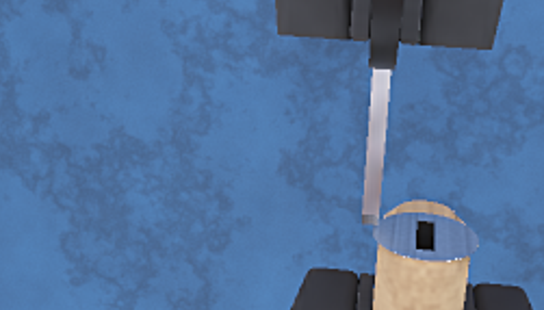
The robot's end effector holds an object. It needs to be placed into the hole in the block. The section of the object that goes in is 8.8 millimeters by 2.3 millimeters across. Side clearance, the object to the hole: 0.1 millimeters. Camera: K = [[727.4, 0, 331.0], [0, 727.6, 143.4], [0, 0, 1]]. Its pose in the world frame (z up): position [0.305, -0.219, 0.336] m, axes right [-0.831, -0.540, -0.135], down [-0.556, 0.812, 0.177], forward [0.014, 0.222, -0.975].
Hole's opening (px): (425, 235)
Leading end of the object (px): (370, 220)
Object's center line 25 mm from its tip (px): (383, 44)
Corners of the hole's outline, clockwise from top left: (417, 220), (434, 222), (434, 251), (415, 249)
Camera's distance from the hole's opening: 10.3 cm
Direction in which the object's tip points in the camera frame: [-0.05, 0.93, 0.35]
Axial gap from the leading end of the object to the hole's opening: 1.2 mm
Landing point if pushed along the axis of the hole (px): (369, 227)
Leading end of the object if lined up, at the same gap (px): (426, 227)
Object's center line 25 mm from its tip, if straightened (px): (384, 44)

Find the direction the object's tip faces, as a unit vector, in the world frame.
[-0.47, 0.86, -0.17]

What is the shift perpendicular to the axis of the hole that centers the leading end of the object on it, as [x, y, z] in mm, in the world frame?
[-6.9, -3.7, 0.4]

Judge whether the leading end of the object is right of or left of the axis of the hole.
Left

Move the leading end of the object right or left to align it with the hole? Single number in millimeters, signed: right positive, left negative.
7.8

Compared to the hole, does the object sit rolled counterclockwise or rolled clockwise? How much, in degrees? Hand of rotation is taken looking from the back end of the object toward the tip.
Counterclockwise, 3°

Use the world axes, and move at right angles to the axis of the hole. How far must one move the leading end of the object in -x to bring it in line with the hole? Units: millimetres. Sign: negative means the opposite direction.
6.9
